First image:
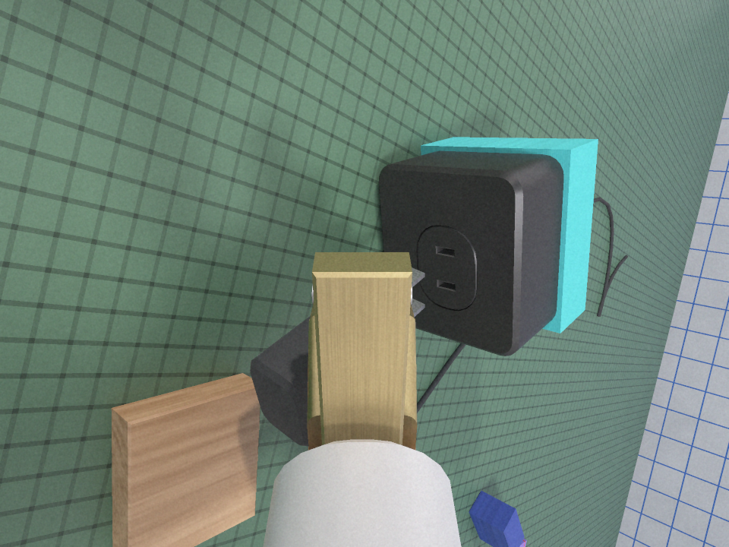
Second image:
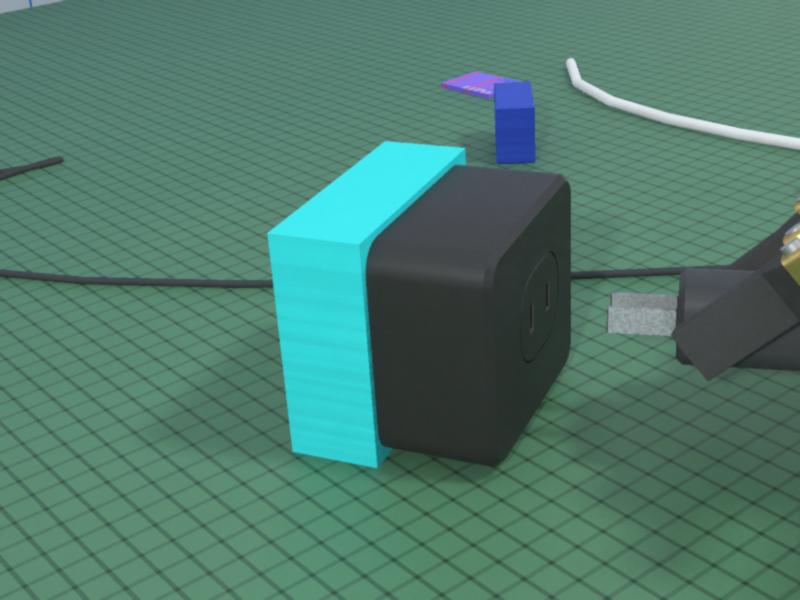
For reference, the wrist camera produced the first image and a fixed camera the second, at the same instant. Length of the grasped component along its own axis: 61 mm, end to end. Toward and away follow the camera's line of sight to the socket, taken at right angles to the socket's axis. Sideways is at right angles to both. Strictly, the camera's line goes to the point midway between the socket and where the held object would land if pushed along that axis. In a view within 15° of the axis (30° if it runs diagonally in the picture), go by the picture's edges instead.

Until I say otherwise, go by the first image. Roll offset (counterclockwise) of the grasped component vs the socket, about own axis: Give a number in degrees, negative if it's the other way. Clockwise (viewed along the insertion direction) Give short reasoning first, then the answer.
Across its tip, its midline runs from [409, 283] to [425, 290]
Matched to the socket, that would run from [409, 284] to [425, 288]
So it's rolled about 11° clockwise
So: -11
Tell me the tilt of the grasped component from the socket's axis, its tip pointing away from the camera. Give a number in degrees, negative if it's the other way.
-6
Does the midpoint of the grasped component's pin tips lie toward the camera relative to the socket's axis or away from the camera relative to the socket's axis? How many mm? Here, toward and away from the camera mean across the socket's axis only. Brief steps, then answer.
The first image: tip at [417, 286], socket at [445, 268]
The second image: tip at [608, 312], socket at [540, 306]
Let g be the gap along the axis, d the offset away from the first image's camera, and s the offset downward in the first image
s ≈ 0.6 mm
In the first image it looks 10.7 mm out along the axis: 0.64 g + 0.77 d = 10.7
In the second image it looks 16.8 mm out along the axis: 0.96 g + 0.25 d + 0.13 s = 16.8
Solving: g = 17.6 mm, d = -0.7 mm
So: 0.7 mm toward
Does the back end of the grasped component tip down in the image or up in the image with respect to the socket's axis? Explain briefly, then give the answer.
Tip at [417, 286]
50 mm back along its center line: [307, 381]
If it were straight, that would be at [300, 351]
The difference has a component of 29.5 px down in the image
At about 3.82 px/mm, that's 29.5 / 3.82 = 7.7 mm
Its back end leans asin(7.7 / 50) = 9° that way, so its tip points up in the image
So: down
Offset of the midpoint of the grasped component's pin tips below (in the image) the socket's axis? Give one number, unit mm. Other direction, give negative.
0.6
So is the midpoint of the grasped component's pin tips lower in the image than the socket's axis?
yes
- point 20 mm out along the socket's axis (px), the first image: [410, 288]
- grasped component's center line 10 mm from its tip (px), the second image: [650, 314]
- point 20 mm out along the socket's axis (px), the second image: [617, 317]
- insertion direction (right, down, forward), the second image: [-0.91, -0.13, 0.38]
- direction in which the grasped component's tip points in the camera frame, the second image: [-0.97, -0.05, 0.22]
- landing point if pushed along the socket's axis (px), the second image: [540, 302]
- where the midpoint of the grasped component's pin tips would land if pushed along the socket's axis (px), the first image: [448, 269]
